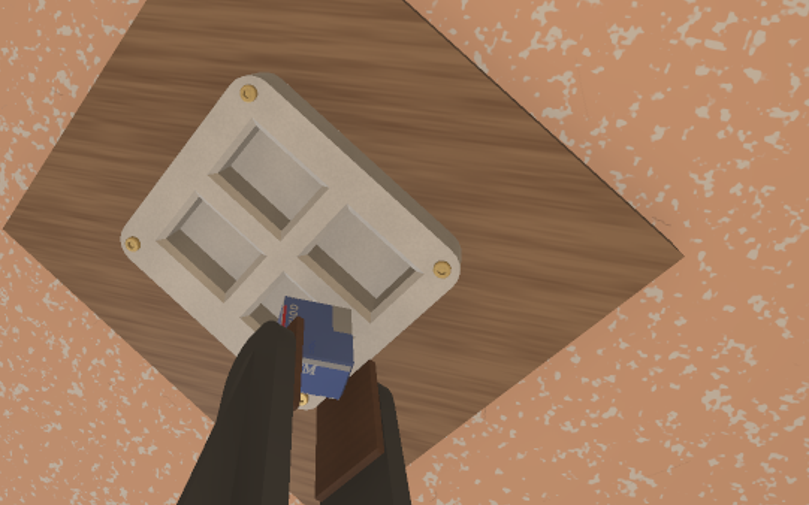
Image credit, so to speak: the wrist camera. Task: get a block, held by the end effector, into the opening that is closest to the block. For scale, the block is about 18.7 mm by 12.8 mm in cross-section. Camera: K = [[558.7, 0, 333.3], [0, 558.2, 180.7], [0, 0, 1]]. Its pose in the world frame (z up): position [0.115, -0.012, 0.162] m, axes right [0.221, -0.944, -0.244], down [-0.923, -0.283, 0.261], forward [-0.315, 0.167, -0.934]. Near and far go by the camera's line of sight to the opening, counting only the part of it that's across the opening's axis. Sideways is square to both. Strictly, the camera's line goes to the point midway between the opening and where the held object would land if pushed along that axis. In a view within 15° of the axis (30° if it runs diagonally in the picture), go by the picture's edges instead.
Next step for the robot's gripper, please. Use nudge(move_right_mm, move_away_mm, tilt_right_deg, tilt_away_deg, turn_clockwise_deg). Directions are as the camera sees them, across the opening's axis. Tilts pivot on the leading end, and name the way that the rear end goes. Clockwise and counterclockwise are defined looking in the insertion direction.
nudge(-2.8, 9.0, -18, -4, 24)
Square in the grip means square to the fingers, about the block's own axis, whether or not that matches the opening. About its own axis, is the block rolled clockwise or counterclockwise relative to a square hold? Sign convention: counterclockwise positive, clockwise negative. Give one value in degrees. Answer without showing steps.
24.0
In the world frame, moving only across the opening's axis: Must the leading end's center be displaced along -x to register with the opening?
Yes
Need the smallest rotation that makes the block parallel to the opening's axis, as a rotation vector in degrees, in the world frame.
[-17, 8, 0]
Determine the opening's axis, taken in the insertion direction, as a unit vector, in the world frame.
[0.00, 0.00, -1.00]
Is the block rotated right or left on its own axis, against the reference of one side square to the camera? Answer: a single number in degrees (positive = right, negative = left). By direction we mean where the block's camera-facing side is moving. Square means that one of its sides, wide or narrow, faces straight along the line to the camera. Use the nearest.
12.4
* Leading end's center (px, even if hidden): (312, 318)
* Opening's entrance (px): (296, 327)
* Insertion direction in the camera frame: [0.24, -0.26, 0.93]
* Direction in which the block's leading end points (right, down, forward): [-0.01, -0.46, 0.89]
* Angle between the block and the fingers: 0.0 degrees
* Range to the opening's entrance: 17.1 cm
